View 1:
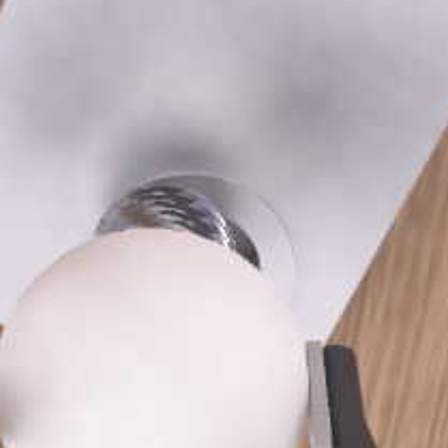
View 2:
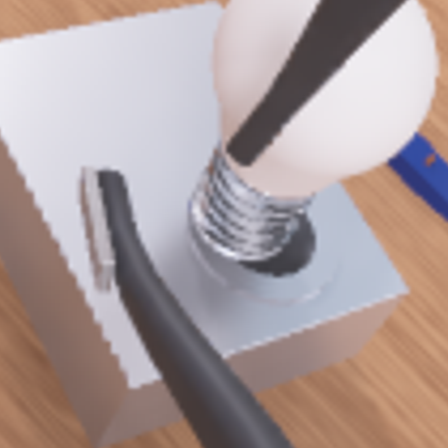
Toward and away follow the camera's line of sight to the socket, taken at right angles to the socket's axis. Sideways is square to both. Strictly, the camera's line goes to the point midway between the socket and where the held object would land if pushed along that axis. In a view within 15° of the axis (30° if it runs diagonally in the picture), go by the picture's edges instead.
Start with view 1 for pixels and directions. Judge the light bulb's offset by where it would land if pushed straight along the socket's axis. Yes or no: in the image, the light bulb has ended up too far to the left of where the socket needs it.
Yes
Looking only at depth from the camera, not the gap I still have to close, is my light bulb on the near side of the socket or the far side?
It's on the near side.
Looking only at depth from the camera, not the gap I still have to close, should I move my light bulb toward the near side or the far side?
Toward the far side.
